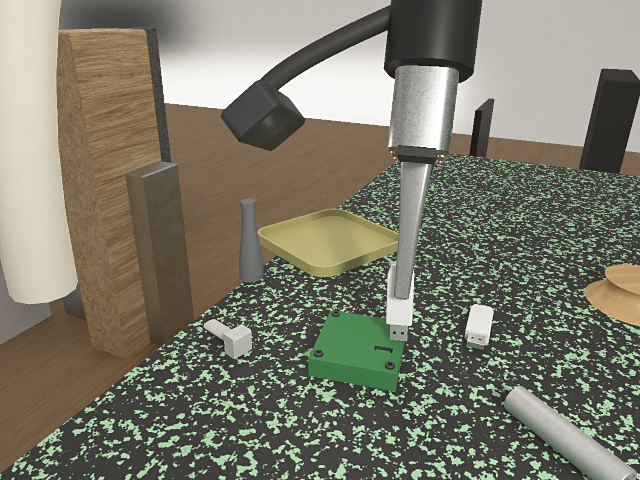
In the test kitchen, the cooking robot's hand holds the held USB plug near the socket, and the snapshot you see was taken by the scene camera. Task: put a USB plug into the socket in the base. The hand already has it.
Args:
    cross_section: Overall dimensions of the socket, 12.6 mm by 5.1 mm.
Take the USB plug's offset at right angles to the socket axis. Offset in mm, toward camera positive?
-10 mm

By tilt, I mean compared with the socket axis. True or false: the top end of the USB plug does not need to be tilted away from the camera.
True

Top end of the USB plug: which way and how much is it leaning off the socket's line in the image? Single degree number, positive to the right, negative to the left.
-2°

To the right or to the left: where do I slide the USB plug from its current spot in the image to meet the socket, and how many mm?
To the left, 10 mm
